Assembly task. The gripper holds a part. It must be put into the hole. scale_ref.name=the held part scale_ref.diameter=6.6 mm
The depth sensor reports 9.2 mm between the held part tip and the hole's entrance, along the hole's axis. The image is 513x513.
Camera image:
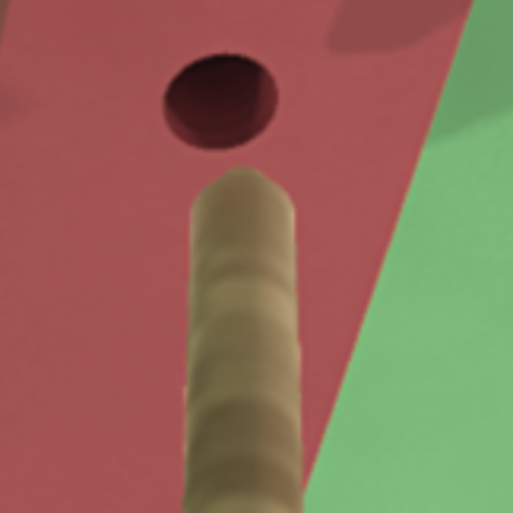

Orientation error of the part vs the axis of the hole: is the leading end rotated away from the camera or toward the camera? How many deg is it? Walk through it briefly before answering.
If it were straight, the part would be seen about 37° from end-on
It's seen about 34° from end-on
Its rear end leans 37 - 34 = 3° toward the camera, so its leading end points away from the camera
So: 3° away
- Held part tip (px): [242, 182]
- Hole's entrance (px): [220, 102]
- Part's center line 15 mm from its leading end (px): [242, 323]
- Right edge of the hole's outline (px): [277, 87]
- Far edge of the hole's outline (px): [232, 148]
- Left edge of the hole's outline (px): [163, 117]
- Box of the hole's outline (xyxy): [162, 53, 278, 150]
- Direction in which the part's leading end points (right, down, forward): [0.00, -0.53, 0.85]
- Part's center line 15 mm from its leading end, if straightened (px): [281, 327]
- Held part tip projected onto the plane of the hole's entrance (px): [221, 103]
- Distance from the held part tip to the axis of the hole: 0.1 mm
